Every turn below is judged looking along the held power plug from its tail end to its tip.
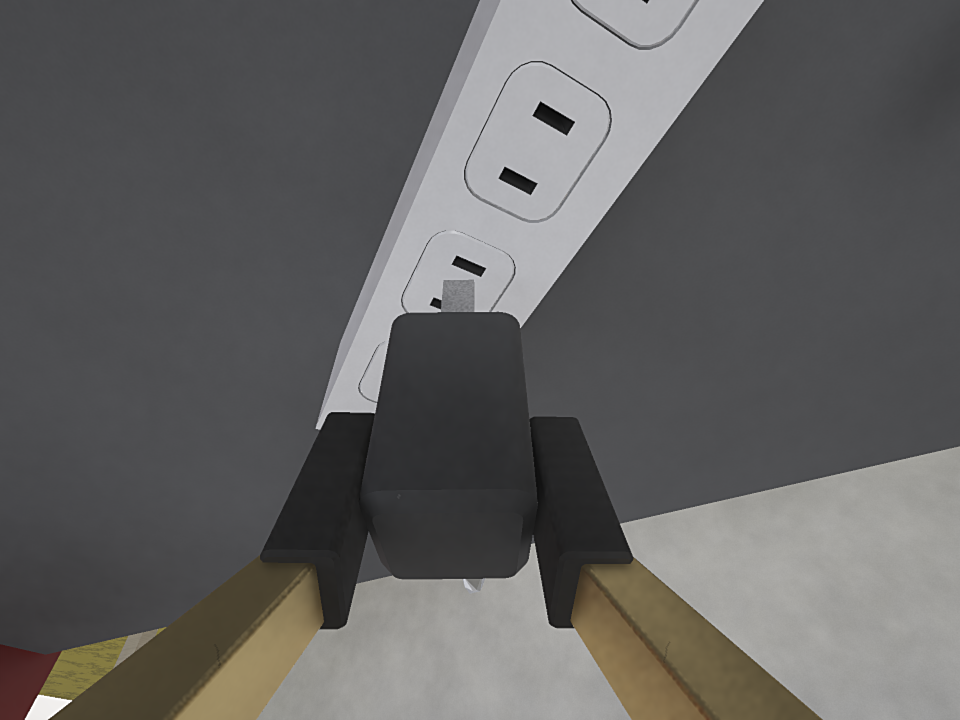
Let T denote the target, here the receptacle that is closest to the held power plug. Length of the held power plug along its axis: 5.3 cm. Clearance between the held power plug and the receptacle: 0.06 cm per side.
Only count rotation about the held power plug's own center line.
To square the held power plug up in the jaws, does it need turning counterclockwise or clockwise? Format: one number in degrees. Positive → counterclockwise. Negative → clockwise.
-4
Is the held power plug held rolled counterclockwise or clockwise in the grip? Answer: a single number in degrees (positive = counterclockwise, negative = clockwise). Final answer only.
4
